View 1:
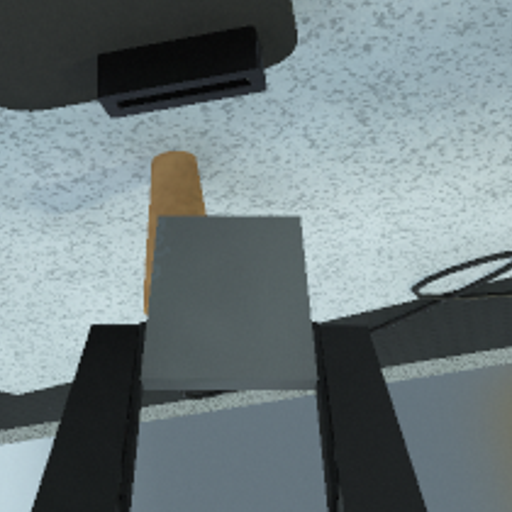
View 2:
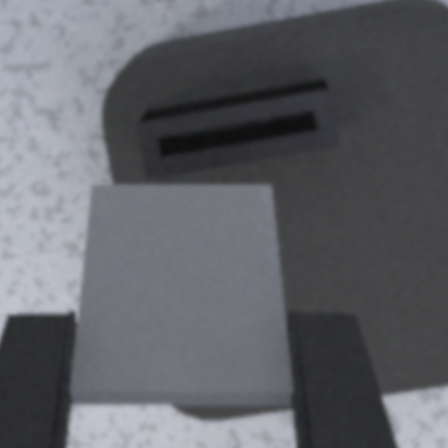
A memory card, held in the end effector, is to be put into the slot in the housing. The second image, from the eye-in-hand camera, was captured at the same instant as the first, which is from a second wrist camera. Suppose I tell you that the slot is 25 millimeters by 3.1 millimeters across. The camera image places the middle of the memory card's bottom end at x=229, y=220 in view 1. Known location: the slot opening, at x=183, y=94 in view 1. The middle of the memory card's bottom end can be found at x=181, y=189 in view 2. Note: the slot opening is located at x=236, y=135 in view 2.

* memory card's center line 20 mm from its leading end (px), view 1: x=229, y=315
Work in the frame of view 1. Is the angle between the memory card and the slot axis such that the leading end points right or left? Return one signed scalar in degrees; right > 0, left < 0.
4
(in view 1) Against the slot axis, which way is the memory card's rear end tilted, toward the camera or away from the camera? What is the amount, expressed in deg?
27° toward
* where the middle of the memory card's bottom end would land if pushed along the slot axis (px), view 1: x=216, y=87
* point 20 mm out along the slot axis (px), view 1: x=190, y=196
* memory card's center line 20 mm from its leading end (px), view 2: x=181, y=309
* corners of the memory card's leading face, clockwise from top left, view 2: x=91, y=183, x=271, y=183, x=270, y=195, x=92, y=195
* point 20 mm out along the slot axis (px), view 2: x=229, y=168
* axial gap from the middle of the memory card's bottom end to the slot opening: 25 mm
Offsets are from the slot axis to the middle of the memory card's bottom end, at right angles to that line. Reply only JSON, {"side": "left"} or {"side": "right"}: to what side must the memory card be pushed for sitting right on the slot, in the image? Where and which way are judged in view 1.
{"side": "left"}
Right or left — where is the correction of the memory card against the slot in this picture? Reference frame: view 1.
Left
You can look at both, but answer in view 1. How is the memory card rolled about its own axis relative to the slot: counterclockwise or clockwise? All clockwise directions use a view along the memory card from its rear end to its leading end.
clockwise
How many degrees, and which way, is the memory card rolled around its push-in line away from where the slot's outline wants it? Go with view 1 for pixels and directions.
12° clockwise.
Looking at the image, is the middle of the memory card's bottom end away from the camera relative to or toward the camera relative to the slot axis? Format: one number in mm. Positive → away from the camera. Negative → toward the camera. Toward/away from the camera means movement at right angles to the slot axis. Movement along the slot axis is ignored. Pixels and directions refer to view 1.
-1
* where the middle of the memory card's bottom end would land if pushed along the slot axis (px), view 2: x=196, y=143
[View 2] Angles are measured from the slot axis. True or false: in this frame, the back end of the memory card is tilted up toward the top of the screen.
False
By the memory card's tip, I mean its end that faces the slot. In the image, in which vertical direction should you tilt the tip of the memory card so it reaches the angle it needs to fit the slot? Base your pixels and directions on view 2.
Down
